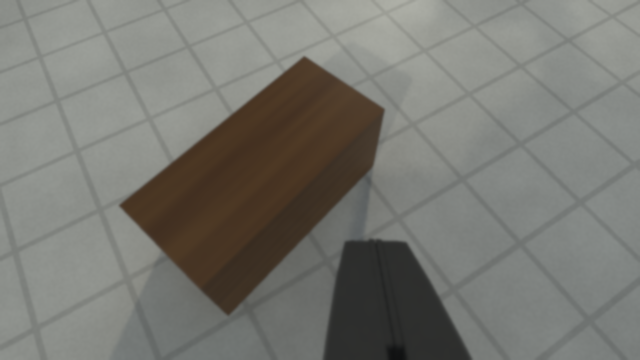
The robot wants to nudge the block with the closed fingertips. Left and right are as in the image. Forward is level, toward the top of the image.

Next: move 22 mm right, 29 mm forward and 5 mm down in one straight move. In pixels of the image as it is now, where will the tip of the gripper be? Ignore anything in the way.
(443, 161)

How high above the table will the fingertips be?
12 mm

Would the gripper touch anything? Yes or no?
No

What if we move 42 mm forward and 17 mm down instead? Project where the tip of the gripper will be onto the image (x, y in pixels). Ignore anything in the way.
(360, 146)
